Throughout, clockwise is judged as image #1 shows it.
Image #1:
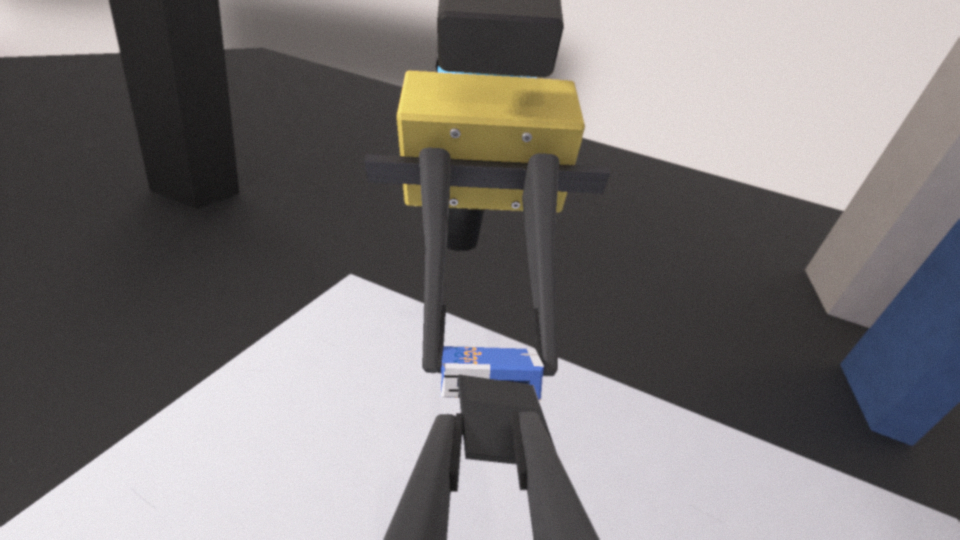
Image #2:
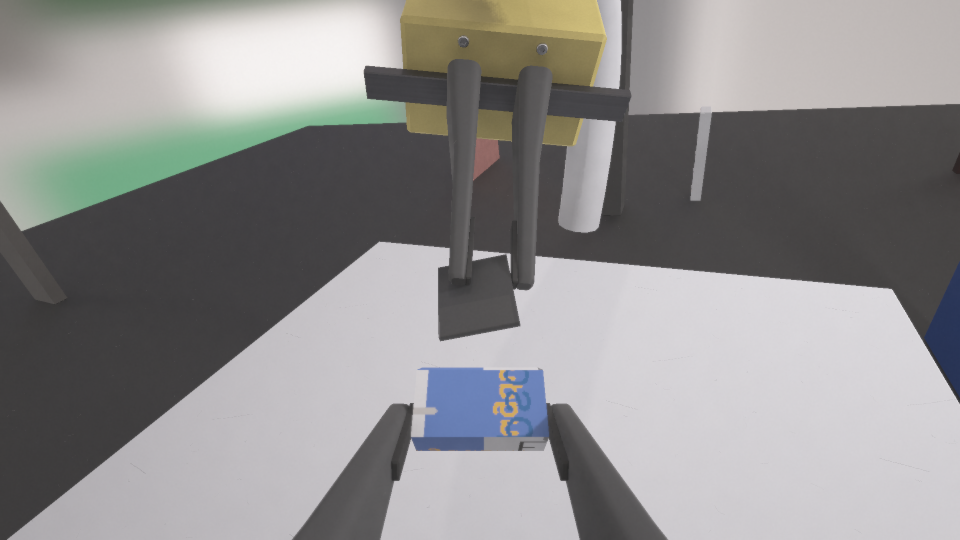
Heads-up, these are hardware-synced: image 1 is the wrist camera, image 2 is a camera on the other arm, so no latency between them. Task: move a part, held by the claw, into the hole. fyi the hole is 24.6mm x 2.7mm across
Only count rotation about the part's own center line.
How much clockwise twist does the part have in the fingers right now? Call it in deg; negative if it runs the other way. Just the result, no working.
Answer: 16

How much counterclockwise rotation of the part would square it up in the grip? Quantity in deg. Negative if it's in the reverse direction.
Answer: 16
